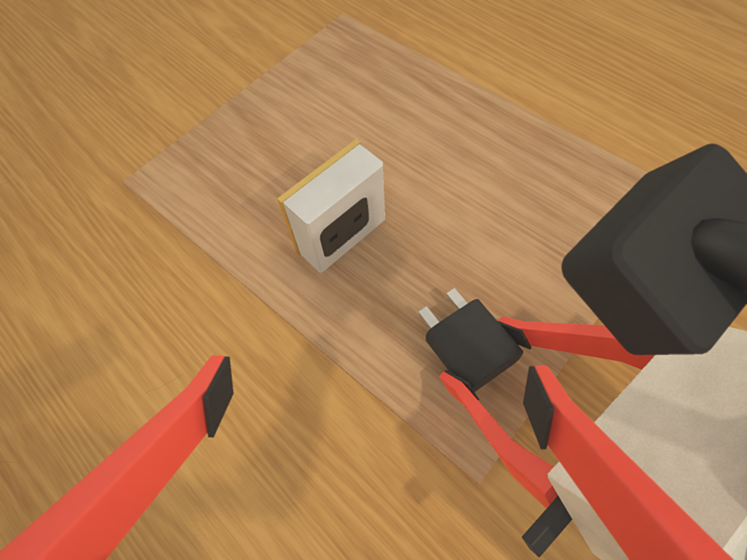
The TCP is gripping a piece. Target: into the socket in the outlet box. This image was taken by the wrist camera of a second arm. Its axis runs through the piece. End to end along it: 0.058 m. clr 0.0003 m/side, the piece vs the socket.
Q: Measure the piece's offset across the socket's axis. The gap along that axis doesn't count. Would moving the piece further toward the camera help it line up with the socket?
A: Yes

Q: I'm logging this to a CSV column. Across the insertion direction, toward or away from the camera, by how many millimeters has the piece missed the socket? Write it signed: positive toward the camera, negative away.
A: -13

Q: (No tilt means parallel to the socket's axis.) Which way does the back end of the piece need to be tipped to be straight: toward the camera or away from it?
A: The back end needs to be tipped away from the camera.

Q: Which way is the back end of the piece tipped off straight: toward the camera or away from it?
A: The back end is tipped toward the camera.

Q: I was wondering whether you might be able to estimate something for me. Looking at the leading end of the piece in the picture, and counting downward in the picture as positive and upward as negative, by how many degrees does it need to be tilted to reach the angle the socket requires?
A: +10°

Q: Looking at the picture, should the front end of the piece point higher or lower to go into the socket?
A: lower

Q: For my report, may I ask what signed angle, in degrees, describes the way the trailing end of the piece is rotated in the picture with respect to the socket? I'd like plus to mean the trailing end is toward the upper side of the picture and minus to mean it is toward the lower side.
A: -10°
